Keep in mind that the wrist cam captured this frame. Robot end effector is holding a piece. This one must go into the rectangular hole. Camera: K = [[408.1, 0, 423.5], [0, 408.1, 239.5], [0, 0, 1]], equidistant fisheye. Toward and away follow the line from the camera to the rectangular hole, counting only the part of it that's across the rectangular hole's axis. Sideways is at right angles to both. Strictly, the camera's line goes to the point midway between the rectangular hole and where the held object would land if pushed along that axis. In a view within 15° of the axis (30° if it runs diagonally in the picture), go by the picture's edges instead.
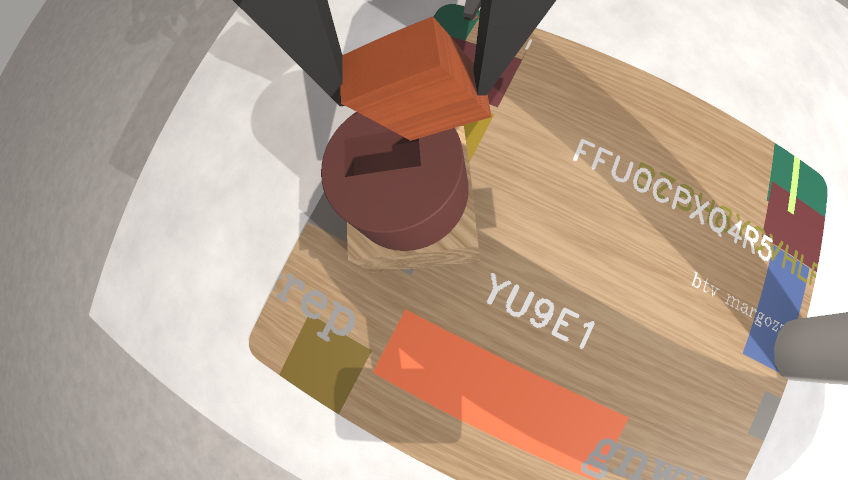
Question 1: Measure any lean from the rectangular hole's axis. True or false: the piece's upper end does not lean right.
true
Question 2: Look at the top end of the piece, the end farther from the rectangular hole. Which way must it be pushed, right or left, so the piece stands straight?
Right
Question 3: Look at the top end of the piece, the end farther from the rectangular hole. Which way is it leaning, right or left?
Left
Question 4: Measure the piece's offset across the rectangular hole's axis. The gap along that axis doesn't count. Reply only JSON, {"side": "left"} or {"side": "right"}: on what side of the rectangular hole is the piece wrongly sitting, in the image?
{"side": "right"}
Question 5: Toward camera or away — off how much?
12.9 mm toward the camera.
